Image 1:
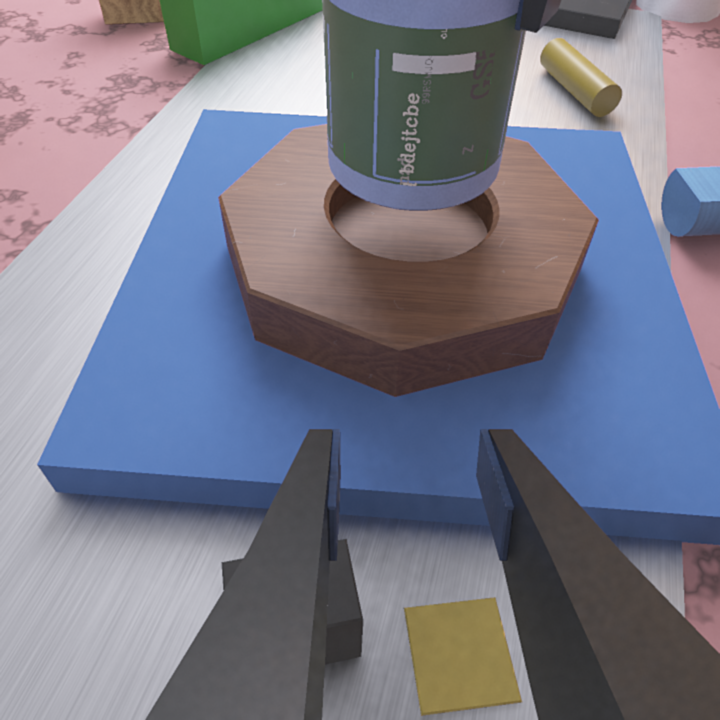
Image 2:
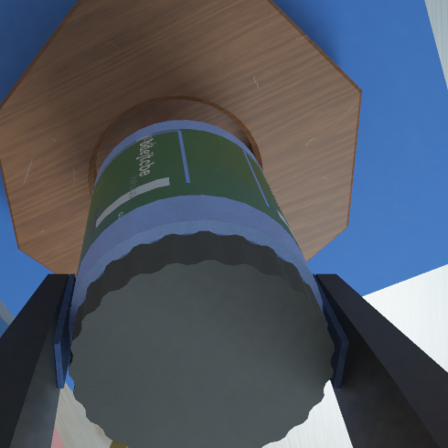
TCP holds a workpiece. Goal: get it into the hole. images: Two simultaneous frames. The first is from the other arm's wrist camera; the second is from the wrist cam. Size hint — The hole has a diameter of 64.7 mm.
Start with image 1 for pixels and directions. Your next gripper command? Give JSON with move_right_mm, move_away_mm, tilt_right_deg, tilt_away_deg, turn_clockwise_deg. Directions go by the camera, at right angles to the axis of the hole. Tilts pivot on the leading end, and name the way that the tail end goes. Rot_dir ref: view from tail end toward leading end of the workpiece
{"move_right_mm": 0.7, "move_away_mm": 0.2, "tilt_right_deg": 1, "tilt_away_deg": 0, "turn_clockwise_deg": 0}
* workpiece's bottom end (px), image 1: (413, 162)
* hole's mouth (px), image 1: (411, 203)
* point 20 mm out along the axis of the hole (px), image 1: (415, 158)
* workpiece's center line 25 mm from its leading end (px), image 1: (418, 97)
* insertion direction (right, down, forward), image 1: [-0.02, 0.65, 0.76]
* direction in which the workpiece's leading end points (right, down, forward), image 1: [0.00, 0.65, 0.76]
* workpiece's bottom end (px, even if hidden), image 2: (179, 201)
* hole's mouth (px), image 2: (175, 181)
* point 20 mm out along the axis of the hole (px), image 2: (177, 204)
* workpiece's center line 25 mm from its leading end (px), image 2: (183, 235)
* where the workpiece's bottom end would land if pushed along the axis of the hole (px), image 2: (176, 180)
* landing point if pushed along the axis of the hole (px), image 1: (409, 203)
